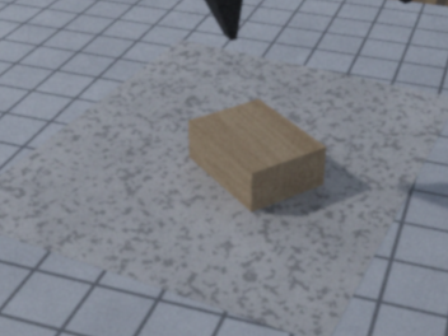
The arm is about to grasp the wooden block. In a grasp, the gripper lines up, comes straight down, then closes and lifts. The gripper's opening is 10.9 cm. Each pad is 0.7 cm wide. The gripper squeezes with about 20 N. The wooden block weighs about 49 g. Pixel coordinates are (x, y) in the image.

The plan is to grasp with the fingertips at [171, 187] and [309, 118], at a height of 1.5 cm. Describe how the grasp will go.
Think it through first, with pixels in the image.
Way in: clear.
The fingers overlap it by 1.0 cm from their tips.
Width at the pads: 5.1 cm
Once gripped, the pads press on it about 10° from head-on.
Weight: about 49 g
Center of mass: [255, 152], 0.3 cm horizontally from the middle of where it's gripped
The pads can hold that.
Answer: It's held firmly, and lifts cleanly.
